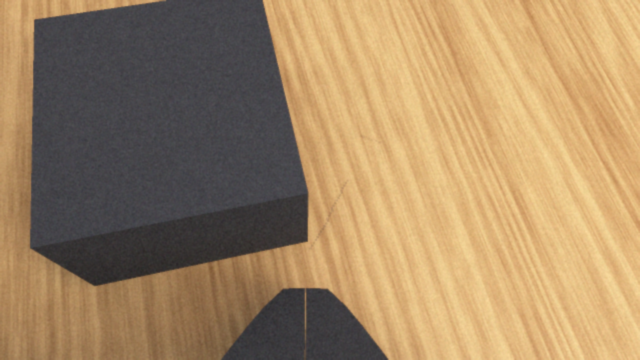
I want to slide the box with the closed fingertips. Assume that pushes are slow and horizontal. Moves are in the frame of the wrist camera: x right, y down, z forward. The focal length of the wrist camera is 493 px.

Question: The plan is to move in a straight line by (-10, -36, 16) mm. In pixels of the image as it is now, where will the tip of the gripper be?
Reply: (274, 159)

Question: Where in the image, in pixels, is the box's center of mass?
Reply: (177, 135)

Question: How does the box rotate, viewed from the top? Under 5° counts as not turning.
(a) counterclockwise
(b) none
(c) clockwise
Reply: a
